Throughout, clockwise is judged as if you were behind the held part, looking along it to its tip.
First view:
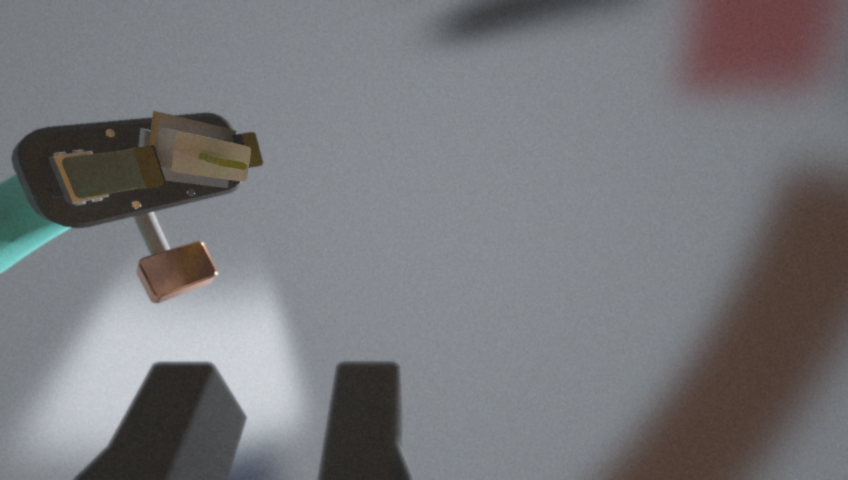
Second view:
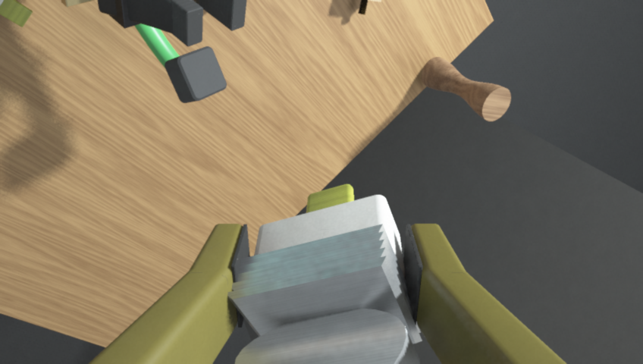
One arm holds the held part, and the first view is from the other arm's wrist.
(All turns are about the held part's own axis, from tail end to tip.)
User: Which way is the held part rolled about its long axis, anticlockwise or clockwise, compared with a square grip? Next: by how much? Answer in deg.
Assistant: anticlockwise, 20 degrees
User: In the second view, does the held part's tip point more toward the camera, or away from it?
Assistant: away
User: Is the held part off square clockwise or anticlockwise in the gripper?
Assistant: anticlockwise
